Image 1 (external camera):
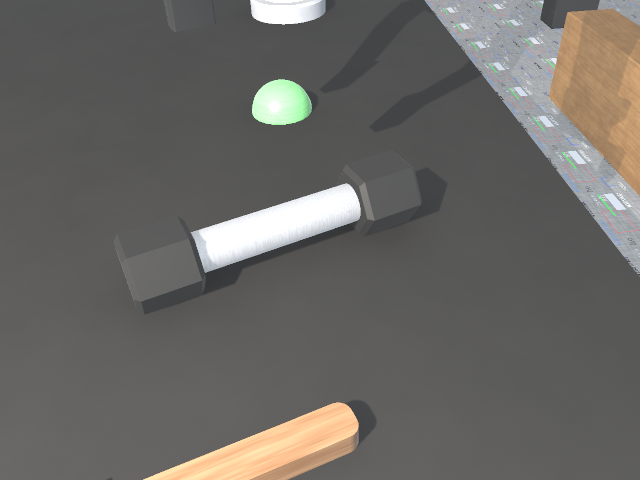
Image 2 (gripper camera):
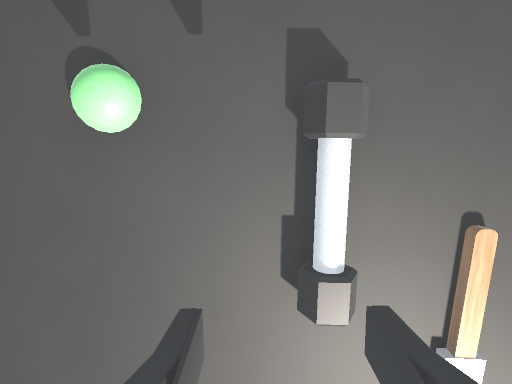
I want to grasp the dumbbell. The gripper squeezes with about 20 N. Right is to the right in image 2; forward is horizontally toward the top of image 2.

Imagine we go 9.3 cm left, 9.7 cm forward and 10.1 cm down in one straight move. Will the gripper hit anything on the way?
No
